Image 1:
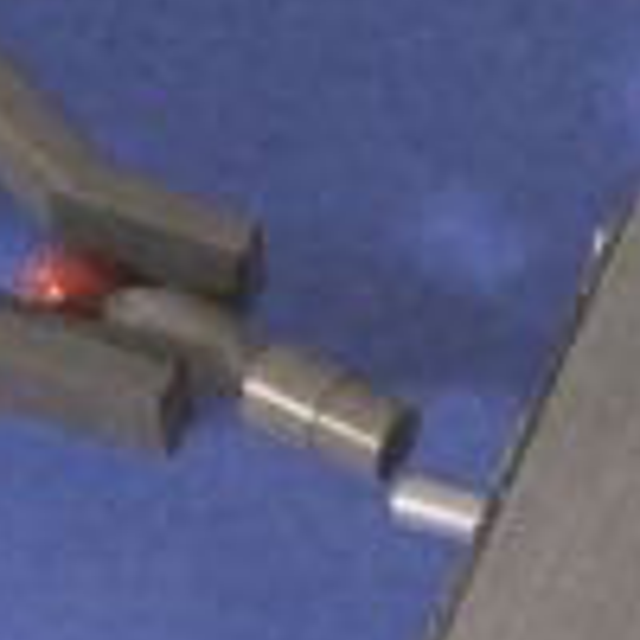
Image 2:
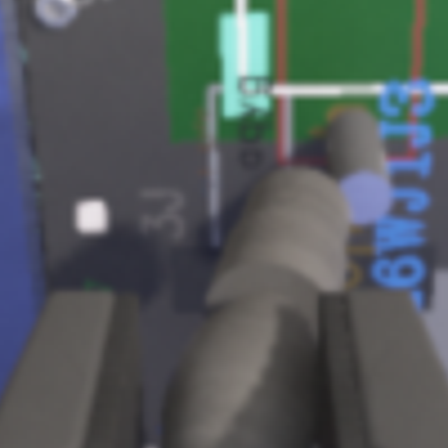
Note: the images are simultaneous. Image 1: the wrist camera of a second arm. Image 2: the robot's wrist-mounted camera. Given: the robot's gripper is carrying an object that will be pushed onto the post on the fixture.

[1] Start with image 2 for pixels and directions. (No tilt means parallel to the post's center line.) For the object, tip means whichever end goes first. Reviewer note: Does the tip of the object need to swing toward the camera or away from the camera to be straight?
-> The tip needs to swing 2° toward the camera.
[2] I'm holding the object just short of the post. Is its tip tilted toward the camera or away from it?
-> Away from the camera.
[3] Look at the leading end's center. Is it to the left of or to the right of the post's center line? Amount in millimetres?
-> Left, 8 mm
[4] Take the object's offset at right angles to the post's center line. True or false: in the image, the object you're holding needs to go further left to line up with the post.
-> False
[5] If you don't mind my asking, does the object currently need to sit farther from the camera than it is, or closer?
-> farther
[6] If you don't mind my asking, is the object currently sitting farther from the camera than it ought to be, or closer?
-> closer
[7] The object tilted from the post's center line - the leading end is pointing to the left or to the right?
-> Right
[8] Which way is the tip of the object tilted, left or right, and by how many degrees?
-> Right, 10 degrees
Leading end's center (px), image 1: x=398, y=444
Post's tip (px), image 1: x=402, y=497
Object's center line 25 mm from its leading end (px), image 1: x=261, y=379
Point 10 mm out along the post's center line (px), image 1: x=339, y=479
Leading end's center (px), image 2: x=298, y=213
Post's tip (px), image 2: x=363, y=198
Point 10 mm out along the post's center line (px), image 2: x=370, y=239
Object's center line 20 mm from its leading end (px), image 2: x=274, y=300
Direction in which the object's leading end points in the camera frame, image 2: [0.20, -0.50, 0.84]
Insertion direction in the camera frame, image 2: [0.03, -0.52, 0.86]
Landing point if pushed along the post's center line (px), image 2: x=297, y=197
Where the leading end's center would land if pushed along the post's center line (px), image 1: x=423, y=451
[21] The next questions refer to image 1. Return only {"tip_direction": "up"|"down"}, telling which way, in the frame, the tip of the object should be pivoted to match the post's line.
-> {"tip_direction": "up"}
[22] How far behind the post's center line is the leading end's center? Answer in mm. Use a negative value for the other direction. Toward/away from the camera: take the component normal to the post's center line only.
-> 4
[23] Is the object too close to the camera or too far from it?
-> Too far
